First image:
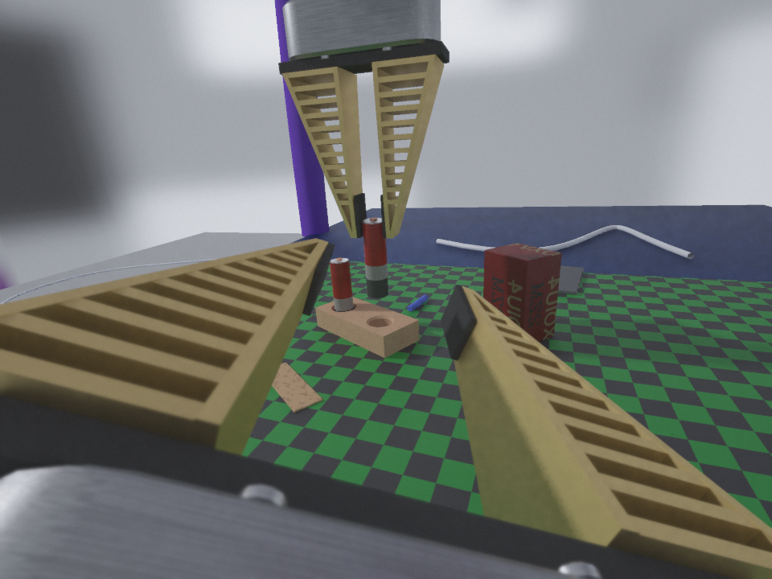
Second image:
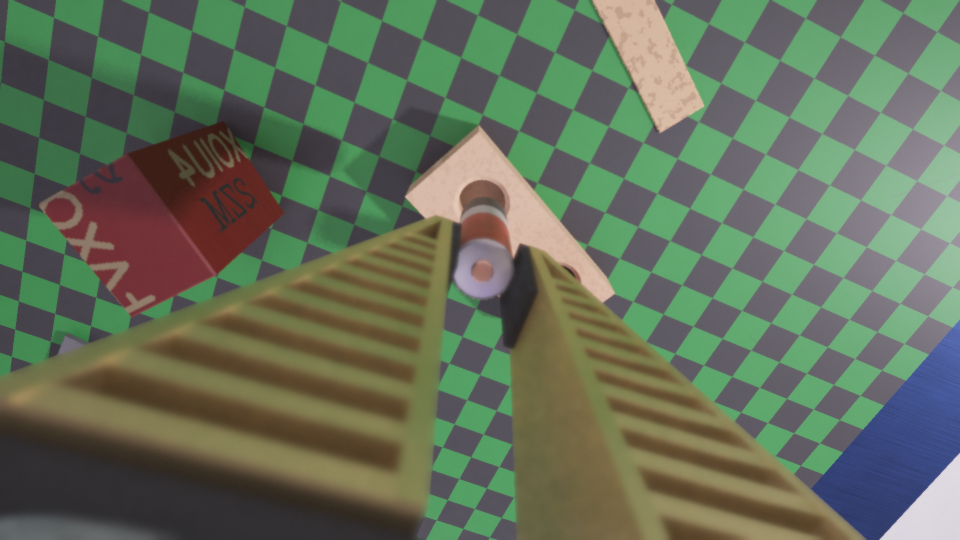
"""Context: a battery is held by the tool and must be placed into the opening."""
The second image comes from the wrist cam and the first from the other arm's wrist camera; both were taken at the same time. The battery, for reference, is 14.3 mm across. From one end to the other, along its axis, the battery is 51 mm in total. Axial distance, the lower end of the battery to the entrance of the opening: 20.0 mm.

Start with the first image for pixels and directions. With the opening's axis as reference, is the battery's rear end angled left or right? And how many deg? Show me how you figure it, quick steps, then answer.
Leading end at [377, 294]
50 mm back along its center line: [373, 220]
If it were straight, that would be at [372, 219]
The difference has a component of 1.0 px right
At about 1.62 px/mm, that's 1.0 / 1.62 = 0.6 mm
Its rear end leans asin(0.6 / 50) = 1° that way, so its leading end points left
=> 1 degree right
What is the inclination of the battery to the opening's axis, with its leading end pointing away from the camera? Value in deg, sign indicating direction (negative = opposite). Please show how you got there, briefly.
If it were straight, the battery would be seen about 70° from end-on
It's seen about 65° from end-on
Its rear end leans 70 - 65 = 5° towards the camera, so its leading end points away from the camera
=> 5
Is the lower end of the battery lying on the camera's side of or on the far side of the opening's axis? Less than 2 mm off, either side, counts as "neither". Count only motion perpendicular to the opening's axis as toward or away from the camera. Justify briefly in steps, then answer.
The first image: leading end at [377, 294], opening at [380, 321]
The second image: leading end at [483, 219], opening at [481, 204]
Let g be the gap along the axis, d the offset away from the first image's camera, and s the offset to the right in the first image
s ≈ -0.4 mm
In the first image it looks 17.9 mm out along the axis: 0.91 g + 0.41 d = 17.9
In the second image it looks 4.7 mm out along the axis: 0.28 g + 0.96 d - 0.01 s = 4.7
Solving: g = 20.1 mm, d = -1.0 mm
=> neither
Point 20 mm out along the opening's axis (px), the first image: [378, 293]
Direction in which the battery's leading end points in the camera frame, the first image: [0.04, 0.91, 0.42]
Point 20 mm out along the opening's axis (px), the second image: [482, 222]
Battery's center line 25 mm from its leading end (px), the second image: [483, 240]
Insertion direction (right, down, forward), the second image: [0.00, -0.39, 0.92]
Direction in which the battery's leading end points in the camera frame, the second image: [0.01, -0.32, 0.95]
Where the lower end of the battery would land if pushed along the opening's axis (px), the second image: [483, 201]
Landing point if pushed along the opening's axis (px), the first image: [379, 321]
